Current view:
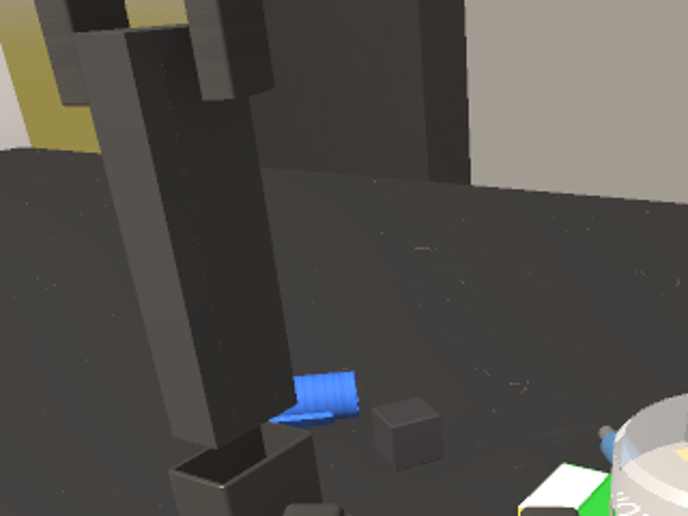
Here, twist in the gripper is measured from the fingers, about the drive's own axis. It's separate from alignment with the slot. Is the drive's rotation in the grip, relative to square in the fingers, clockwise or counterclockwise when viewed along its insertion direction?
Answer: Clockwise

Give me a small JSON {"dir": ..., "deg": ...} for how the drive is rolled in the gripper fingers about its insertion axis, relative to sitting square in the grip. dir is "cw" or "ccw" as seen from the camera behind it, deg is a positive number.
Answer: {"dir": "cw", "deg": 22}
